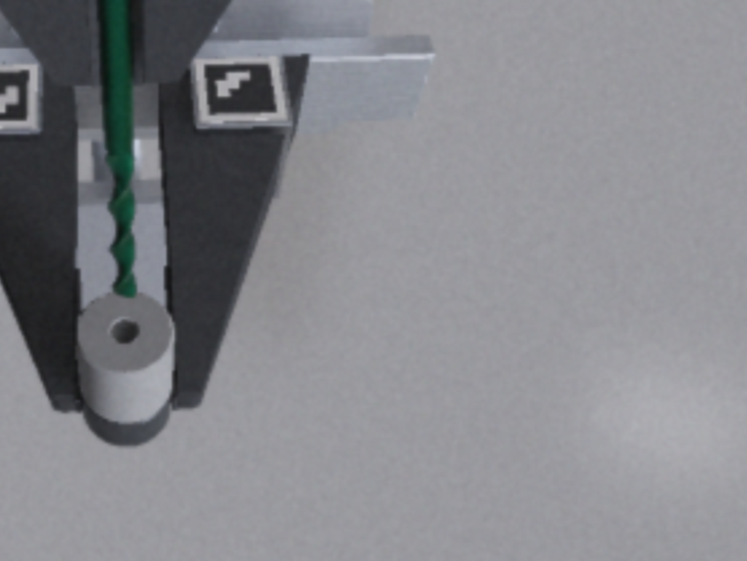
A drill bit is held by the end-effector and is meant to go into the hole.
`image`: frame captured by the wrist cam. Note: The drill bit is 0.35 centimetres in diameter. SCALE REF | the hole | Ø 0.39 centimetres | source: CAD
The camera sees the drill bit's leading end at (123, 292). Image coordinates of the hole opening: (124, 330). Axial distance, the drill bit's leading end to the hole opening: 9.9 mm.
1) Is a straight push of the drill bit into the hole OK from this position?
Yes. It's lined up and straight, so push it straight in.
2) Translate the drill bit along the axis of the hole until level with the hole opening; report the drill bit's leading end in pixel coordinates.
(124, 330)
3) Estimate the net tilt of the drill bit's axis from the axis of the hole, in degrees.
0.2
